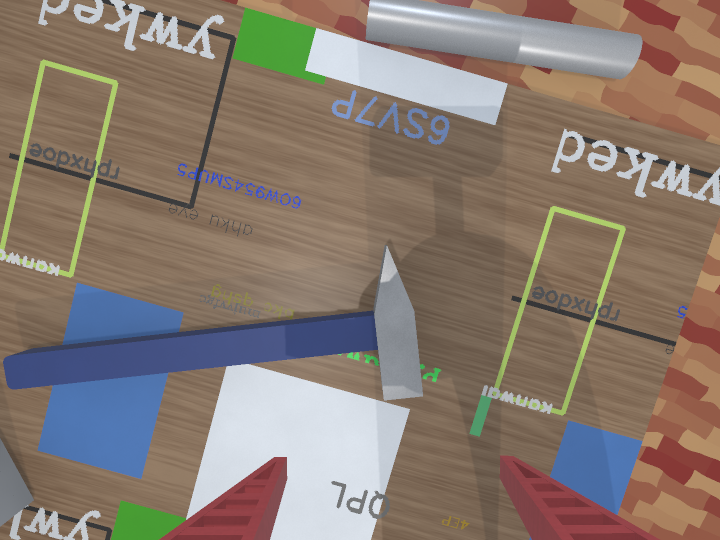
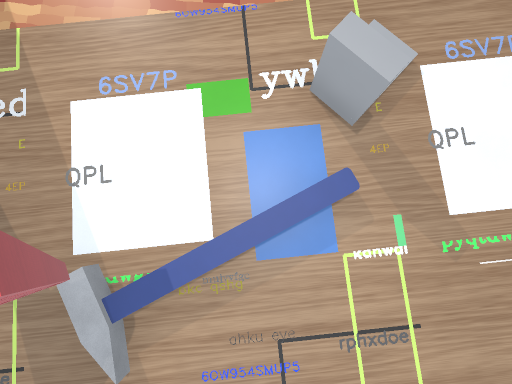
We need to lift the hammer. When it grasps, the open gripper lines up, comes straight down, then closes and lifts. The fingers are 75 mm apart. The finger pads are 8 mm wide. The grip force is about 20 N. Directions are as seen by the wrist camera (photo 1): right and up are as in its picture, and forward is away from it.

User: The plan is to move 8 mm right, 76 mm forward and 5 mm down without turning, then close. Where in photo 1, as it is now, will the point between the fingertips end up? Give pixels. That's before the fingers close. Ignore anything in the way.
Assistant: (396, 408)

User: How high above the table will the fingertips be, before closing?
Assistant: 31 mm

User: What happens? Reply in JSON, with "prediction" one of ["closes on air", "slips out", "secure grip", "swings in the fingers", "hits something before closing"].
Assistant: {"prediction": "closes on air"}

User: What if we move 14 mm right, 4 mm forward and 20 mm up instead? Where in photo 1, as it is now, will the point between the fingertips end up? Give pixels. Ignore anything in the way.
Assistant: (430, 407)

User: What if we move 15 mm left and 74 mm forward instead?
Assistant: (354, 399)
